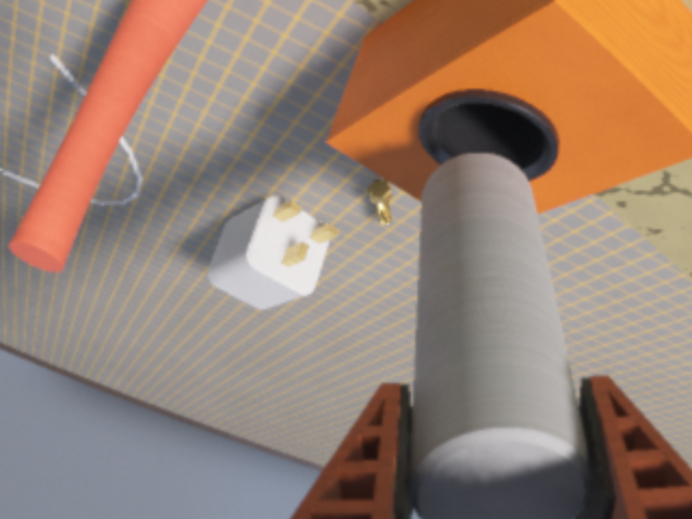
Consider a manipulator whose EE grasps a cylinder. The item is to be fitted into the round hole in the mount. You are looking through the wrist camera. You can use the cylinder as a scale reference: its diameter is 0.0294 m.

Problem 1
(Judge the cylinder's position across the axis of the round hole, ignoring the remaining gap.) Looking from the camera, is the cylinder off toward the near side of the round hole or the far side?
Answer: Far side

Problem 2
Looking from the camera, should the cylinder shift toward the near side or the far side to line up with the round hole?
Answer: Near side

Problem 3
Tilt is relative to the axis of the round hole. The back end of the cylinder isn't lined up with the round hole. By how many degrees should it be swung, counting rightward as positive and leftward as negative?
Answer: -8°

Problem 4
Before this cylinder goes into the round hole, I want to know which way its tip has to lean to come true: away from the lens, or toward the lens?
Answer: Toward the lens
